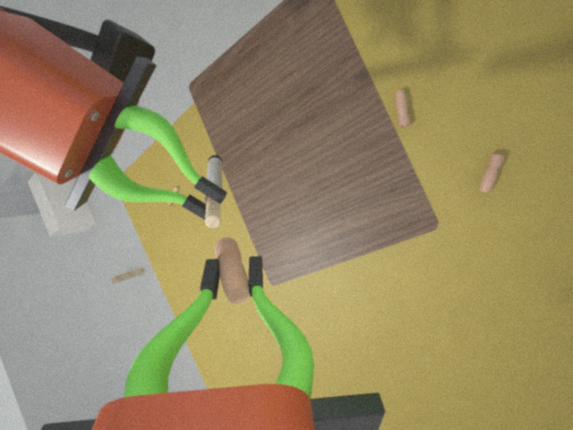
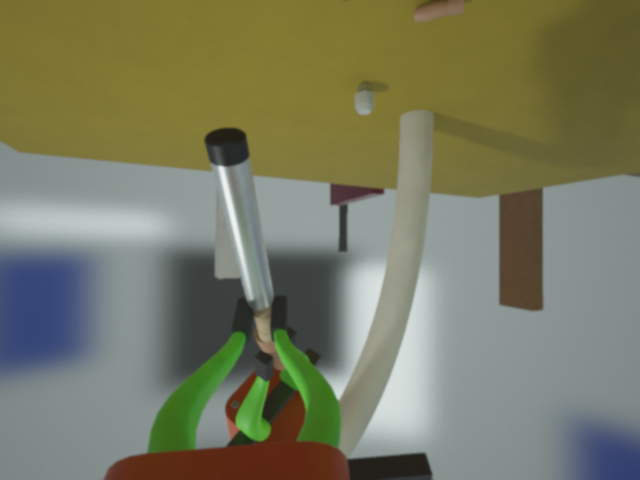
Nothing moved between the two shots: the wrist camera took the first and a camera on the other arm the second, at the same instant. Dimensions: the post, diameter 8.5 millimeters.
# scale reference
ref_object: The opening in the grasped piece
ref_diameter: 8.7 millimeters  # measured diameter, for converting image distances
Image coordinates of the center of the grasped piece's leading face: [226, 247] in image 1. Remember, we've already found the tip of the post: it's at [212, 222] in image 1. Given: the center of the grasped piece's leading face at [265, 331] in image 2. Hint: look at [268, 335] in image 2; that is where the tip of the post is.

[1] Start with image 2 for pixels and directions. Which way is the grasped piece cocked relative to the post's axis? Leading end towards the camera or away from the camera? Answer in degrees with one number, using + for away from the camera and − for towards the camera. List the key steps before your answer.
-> Leading end at [265, 331]
30 mm back along its center line: [278, 356]
If it were straight, that would be at [272, 359]
The difference has a component of 1.4 px away from the camera
At about 1.55 px/mm, that's 1.4 / 1.55 = 0.9 mm
Its back end leans asin(0.9 / 30) = 2° that way, so its leading end points towards the camera
=> -2
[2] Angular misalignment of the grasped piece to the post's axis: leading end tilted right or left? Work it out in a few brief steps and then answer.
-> Leading end at [265, 331]
30 mm back along its center line: [278, 356]
If it were straight, that would be at [272, 359]
The difference has a component of 6.8 px right
At about 1.73 px/mm, that's 6.8 / 1.73 = 3.9 mm
Its back end leans asin(3.9 / 30) = 7° that way, so its leading end points left
=> left
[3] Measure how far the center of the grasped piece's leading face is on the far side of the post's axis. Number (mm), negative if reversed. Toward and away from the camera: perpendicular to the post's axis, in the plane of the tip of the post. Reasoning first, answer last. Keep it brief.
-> Image 2: leading end at [265, 331], post at [268, 335]
Image 1: leading end at [226, 247], post at [212, 222]
Let g be the gap along the axis, d the offset away from image 2's camera, and s the offset to the right in image 2
s ≈ -0.9 mm
In image 2 it looks -2.4 mm out along the axis: 0.54 g - 0.84 d = -2.4
In image 1 it looks 13.2 mm out along the axis: 0.52 g + 0.57 d - 0.64 s = 13.2
Solving: g = 12.4 mm, d = 10.8 mm
=> +10.8
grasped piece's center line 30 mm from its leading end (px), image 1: [234, 281]
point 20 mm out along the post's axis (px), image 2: [273, 356]
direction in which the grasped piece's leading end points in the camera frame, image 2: [-0.13, -0.69, -0.71]
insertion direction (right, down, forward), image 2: [-0.01, -0.74, -0.67]
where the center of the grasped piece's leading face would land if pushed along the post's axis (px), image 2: [262, 317]
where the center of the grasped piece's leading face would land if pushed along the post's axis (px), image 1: [225, 234]
